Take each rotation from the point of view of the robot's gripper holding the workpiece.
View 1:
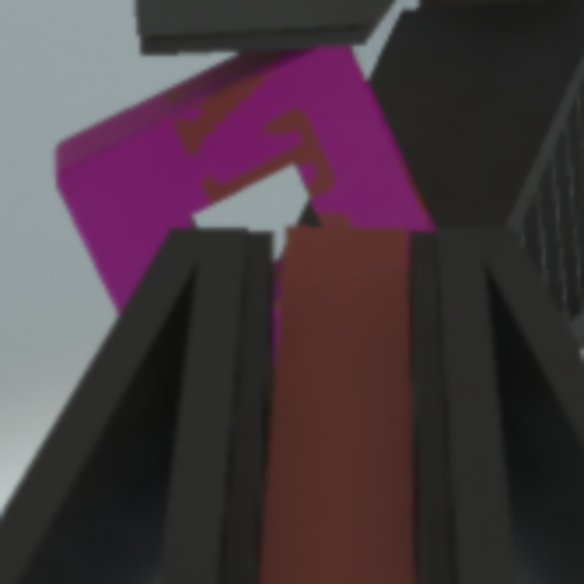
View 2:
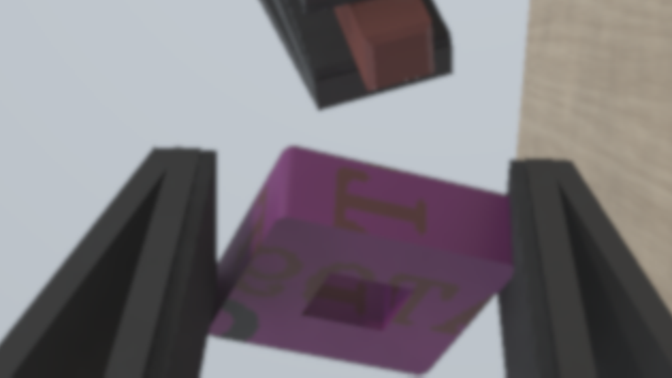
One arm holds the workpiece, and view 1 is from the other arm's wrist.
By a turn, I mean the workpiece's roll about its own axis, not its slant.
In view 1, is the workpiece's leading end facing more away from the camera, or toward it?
Toward

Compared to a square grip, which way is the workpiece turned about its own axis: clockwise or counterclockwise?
Clockwise
